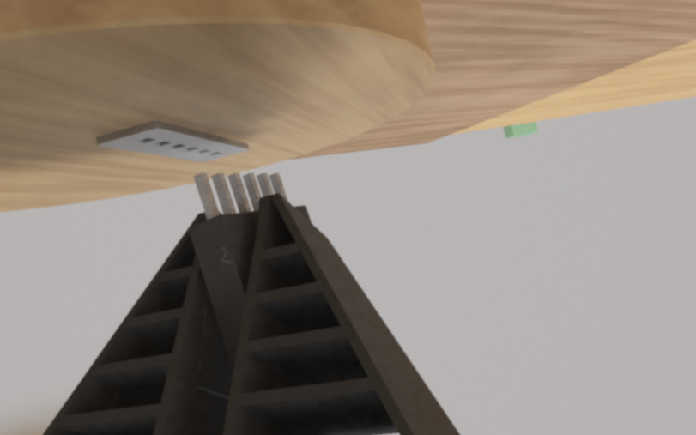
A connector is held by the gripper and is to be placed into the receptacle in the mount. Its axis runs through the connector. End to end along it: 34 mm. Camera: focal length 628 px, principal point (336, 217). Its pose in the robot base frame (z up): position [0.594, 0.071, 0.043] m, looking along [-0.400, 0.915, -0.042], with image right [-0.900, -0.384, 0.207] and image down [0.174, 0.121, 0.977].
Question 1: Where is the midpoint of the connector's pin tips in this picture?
(240, 174)
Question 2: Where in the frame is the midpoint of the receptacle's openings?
(183, 147)
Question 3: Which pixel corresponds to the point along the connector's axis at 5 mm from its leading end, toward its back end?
(249, 201)
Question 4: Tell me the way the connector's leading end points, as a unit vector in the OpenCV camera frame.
[-0.31, -0.95, 0.06]
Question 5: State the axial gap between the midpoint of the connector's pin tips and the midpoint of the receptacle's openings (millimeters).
8
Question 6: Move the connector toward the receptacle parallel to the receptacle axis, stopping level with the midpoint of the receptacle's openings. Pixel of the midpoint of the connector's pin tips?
(232, 132)
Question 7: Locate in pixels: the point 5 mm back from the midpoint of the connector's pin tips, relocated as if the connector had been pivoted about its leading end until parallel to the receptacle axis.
(246, 202)
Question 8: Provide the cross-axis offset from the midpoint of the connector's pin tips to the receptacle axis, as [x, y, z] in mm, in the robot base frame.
[7.3, 7.7, 0.0]
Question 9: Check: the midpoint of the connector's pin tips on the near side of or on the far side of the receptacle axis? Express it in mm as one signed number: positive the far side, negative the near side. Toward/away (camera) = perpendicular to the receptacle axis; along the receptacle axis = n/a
-6
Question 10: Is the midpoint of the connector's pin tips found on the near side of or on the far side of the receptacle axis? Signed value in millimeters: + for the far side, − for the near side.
-6
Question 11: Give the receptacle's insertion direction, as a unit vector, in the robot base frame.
[0.00, 0.00, -1.00]
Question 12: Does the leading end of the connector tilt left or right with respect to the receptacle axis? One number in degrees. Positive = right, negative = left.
-6
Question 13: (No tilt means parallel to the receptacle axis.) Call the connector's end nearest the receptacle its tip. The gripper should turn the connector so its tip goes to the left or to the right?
So the tip goes to the right.
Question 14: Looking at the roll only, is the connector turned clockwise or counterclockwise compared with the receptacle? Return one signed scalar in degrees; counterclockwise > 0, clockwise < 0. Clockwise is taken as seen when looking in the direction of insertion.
+7
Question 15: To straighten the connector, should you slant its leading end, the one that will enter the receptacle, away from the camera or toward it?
toward
